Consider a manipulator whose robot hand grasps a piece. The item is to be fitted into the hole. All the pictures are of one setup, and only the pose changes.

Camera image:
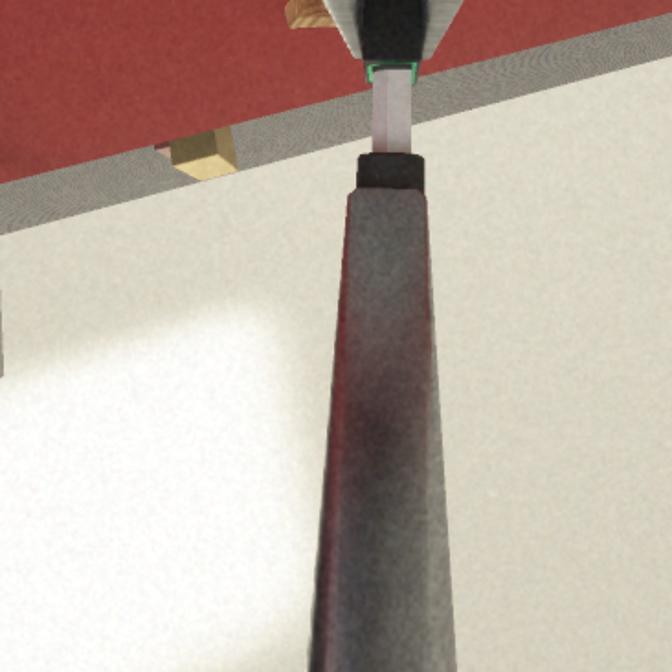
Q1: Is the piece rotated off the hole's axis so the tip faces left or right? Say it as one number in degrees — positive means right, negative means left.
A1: 0
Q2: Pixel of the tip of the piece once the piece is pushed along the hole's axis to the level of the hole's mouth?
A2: (391, 74)

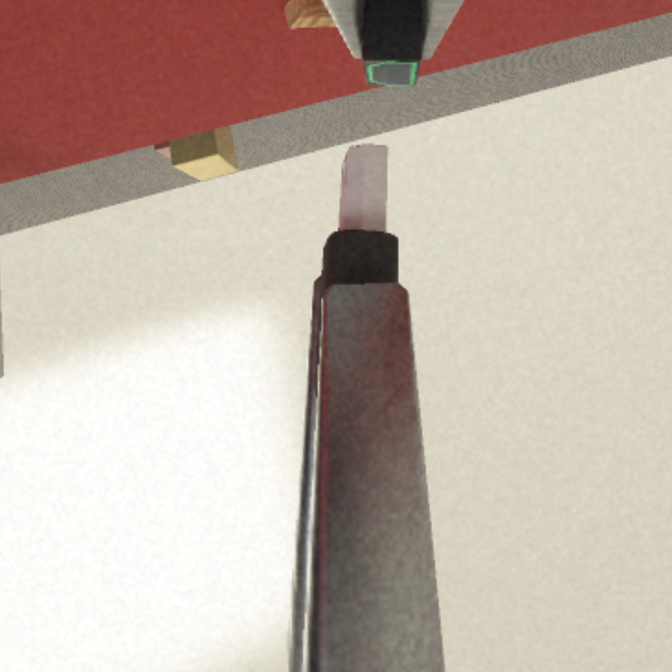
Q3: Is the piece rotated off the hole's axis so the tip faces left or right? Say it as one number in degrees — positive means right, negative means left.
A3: +1
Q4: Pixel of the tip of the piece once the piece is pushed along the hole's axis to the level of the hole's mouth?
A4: (365, 78)

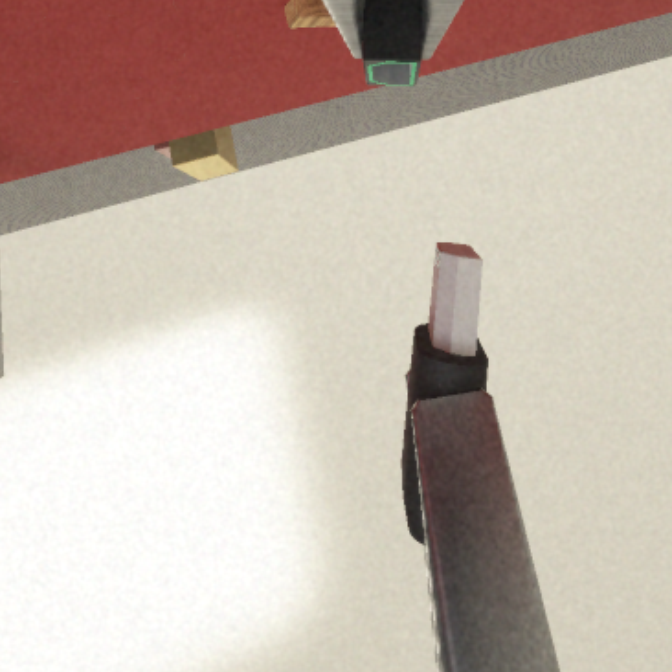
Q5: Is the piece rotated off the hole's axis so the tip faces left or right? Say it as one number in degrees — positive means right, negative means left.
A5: +6
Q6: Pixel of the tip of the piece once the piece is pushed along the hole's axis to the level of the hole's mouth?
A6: (452, 80)

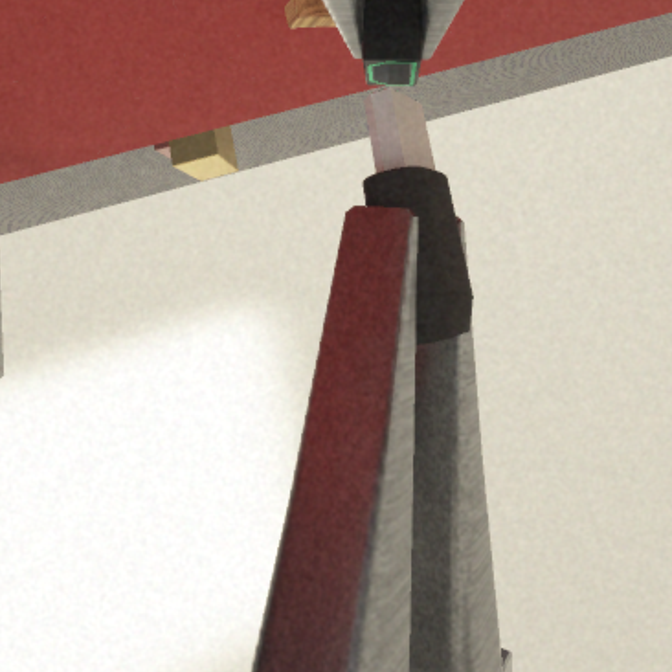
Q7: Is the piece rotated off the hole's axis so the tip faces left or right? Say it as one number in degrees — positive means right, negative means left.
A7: -11
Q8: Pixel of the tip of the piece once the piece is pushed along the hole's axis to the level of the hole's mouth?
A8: (391, 80)
